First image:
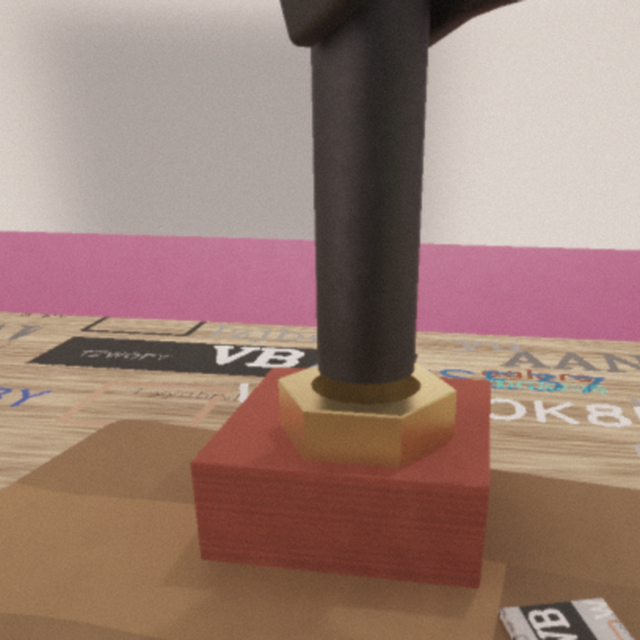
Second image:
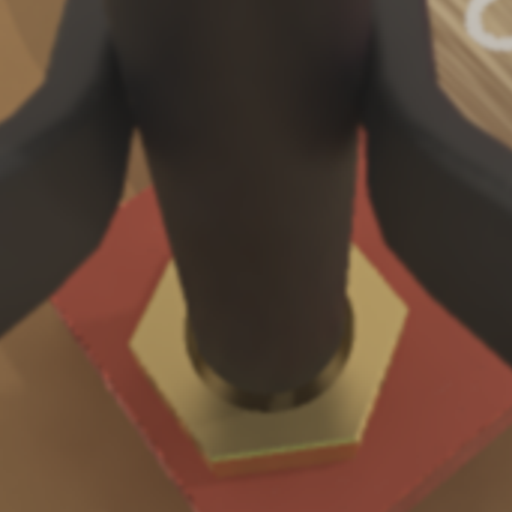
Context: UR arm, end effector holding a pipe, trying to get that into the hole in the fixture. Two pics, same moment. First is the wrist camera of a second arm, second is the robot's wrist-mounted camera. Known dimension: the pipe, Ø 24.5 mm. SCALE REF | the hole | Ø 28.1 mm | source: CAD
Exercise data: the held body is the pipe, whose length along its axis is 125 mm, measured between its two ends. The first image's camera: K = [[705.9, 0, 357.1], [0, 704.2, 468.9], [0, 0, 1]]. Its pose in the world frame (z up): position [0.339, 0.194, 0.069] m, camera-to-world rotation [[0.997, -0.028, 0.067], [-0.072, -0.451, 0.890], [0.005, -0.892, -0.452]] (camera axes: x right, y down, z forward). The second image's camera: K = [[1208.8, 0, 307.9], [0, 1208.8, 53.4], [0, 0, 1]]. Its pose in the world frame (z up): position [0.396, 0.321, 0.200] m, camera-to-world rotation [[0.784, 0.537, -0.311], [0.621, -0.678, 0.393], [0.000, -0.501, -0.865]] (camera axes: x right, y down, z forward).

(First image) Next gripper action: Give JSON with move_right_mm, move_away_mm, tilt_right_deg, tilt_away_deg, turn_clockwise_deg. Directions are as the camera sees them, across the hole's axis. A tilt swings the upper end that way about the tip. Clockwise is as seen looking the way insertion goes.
{"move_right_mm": 0.0, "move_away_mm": 0.0, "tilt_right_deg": 0, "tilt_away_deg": 0, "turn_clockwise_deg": 0}
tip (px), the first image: (366, 367)
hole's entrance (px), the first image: (365, 384)
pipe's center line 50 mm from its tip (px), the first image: (368, 151)
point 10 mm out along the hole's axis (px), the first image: (366, 346)
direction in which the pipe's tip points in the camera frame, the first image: [0.00, 0.89, 0.45]
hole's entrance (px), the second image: (269, 325)
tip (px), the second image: (268, 317)
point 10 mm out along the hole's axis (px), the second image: (267, 306)
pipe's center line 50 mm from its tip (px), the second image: (257, 192)
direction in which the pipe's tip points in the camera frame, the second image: [0.00, 0.50, 0.87]
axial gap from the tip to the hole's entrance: 4.3 mm
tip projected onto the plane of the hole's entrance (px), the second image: (269, 325)
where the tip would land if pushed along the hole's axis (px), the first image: (365, 384)
